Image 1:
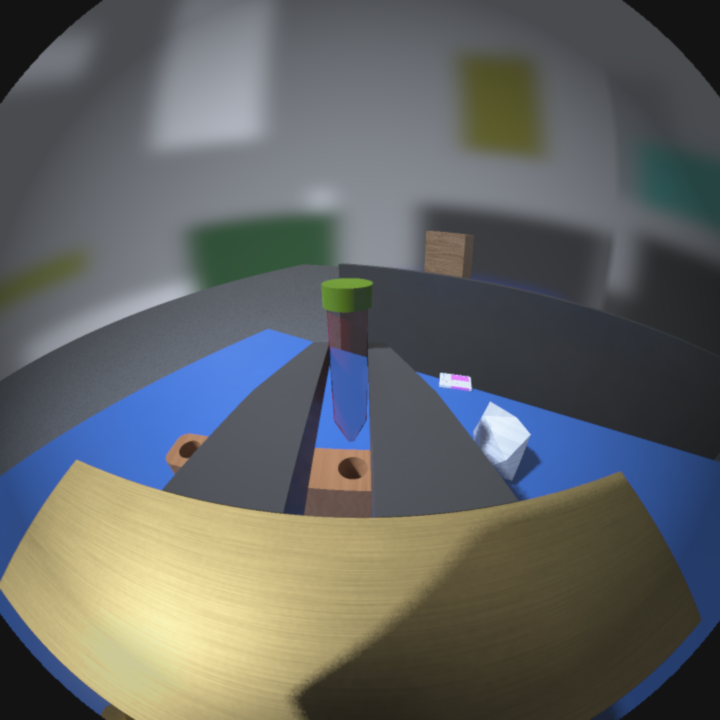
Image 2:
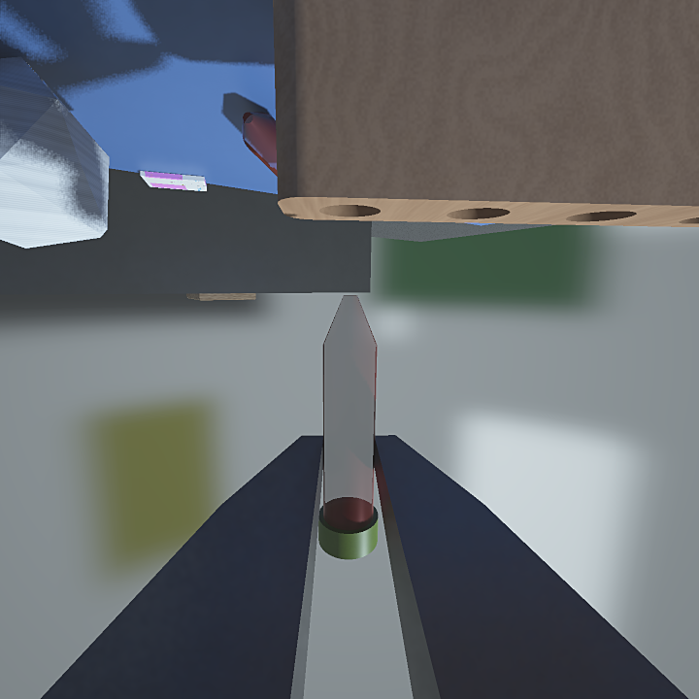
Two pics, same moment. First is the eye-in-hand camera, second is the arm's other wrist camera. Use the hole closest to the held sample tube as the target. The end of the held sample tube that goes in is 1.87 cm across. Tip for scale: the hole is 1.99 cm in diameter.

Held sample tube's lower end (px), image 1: (351, 439)
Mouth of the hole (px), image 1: (352, 467)
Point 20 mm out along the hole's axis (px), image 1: (352, 447)
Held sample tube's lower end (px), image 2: (350, 295)
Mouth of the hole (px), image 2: (349, 211)
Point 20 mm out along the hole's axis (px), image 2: (349, 274)
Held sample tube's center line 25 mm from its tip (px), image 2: (349, 367)
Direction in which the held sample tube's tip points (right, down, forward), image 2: [0.01, -0.98, -0.18]
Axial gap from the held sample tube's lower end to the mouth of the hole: 27 mm
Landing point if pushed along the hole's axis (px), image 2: (351, 211)
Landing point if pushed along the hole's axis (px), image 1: (352, 467)

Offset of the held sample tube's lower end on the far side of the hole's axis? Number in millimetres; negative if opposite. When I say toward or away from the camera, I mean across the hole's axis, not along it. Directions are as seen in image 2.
0

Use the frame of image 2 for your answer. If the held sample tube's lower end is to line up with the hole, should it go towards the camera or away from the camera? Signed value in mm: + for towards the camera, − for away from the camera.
0
